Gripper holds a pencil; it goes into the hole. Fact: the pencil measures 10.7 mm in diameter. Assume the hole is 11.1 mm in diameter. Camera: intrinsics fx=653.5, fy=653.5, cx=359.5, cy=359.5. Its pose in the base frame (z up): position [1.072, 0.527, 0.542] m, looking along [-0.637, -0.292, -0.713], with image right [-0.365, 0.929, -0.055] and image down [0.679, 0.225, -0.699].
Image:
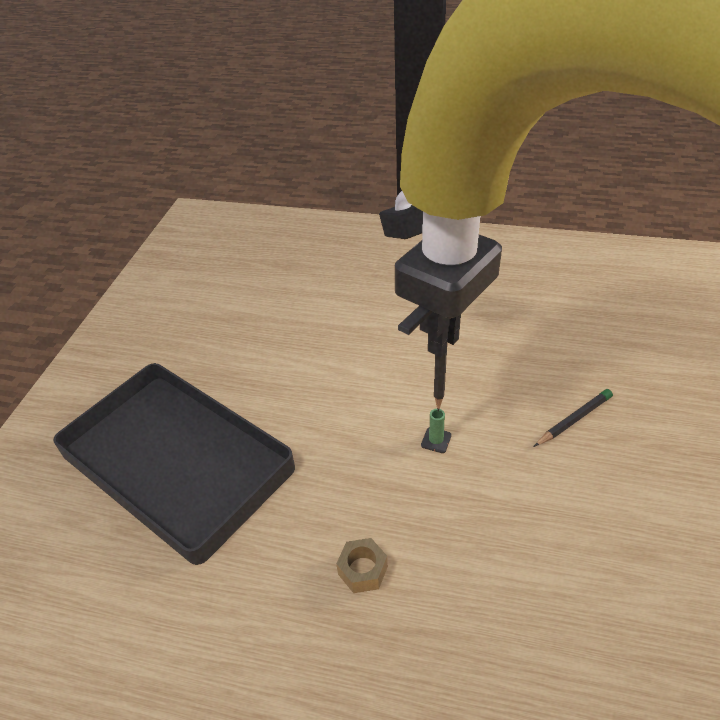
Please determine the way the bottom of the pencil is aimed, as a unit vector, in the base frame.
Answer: [0.00, 0.00, -1.00]

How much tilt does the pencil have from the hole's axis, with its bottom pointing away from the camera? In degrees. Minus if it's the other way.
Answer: 0

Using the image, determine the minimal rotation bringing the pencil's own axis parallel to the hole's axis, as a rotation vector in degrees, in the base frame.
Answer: [0, 0, 0]

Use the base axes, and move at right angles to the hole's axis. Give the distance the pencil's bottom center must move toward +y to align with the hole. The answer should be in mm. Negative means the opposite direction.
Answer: -0.4
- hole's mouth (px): (437, 414)
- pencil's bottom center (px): (438, 411)
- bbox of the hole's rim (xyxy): [431, 409, 443, 418]
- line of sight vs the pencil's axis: 40 deg
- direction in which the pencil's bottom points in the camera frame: [0.05, 0.70, 0.71]
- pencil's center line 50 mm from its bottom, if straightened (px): (439, 376)
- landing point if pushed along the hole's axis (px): (438, 413)
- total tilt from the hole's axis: 0 deg
